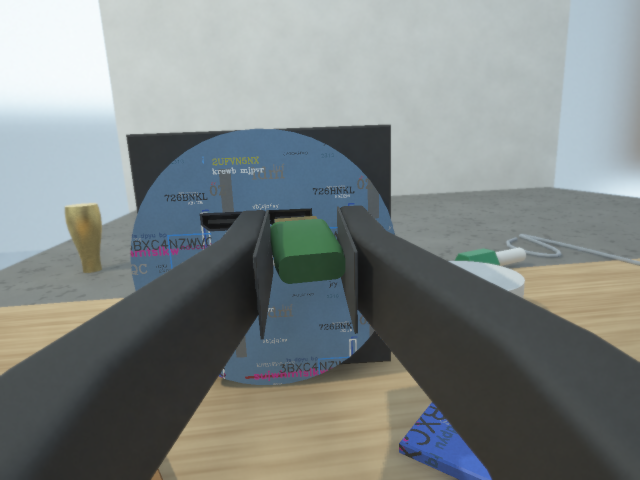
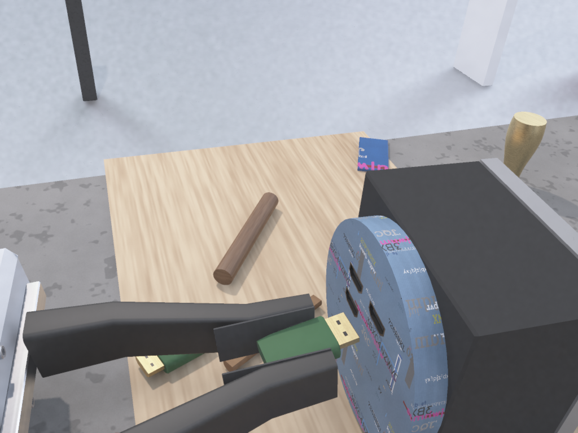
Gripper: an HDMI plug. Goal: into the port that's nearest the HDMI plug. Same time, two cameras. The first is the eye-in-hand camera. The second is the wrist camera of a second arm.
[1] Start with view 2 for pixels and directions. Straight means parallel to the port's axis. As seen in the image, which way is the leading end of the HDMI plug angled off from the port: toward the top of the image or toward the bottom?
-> top
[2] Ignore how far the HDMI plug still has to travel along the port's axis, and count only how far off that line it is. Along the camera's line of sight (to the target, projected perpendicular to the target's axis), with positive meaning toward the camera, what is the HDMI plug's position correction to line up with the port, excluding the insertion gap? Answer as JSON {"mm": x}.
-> {"mm": -1.3}
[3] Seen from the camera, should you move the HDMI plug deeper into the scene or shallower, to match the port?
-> Deeper
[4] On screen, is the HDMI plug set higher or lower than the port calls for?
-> lower
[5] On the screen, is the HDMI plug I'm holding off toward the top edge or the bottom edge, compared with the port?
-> bottom
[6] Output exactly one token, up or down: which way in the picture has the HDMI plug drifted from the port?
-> down
